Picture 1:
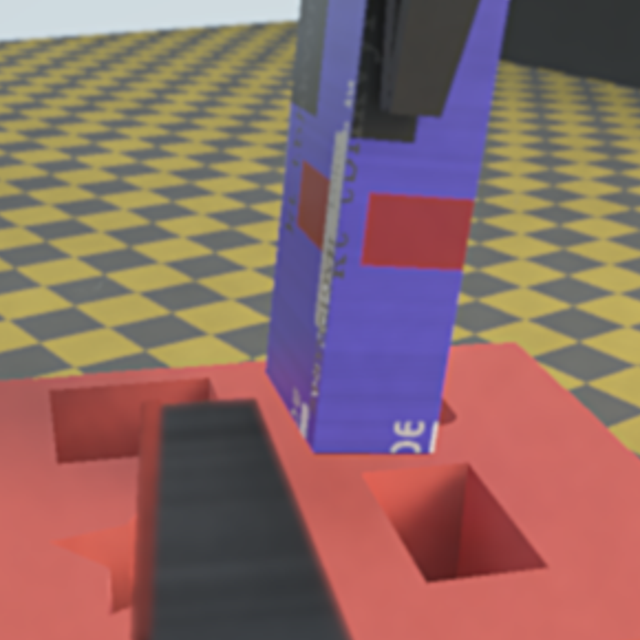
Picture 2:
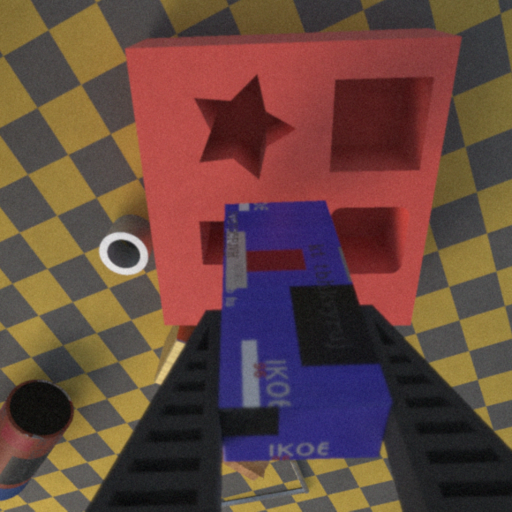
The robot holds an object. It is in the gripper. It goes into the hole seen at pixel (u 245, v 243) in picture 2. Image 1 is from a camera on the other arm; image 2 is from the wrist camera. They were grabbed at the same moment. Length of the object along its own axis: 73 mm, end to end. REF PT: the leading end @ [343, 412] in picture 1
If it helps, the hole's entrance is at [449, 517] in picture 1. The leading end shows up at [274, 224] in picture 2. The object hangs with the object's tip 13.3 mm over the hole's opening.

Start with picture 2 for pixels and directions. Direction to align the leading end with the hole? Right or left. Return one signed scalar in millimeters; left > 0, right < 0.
9.8
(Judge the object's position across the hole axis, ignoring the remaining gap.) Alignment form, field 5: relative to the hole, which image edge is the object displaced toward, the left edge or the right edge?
Right edge
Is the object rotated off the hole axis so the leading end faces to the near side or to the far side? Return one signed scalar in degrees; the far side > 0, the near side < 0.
-5.9
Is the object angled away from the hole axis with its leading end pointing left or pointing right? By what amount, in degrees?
3.1° left
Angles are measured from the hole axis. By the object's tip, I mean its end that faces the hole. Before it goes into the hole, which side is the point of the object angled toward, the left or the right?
It's angled toward the left.
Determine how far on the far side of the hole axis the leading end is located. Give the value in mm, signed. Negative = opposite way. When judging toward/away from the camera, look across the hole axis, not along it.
-14.0
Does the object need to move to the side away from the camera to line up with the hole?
Yes
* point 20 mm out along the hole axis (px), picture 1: [460, 391]
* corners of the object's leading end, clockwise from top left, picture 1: [268, 376], [366, 378], [427, 454], [314, 454]
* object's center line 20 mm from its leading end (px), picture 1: [360, 276]
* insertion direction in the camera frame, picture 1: [-0.03, 0.87, 0.50]
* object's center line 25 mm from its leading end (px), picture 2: [281, 274]
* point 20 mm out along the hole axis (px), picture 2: [242, 273]
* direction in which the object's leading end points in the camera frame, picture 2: [-0.01, -0.57, 0.82]
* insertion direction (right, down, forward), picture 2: [0.05, -0.49, 0.87]
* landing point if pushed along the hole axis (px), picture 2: [274, 207]
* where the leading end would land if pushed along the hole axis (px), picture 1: [340, 493]
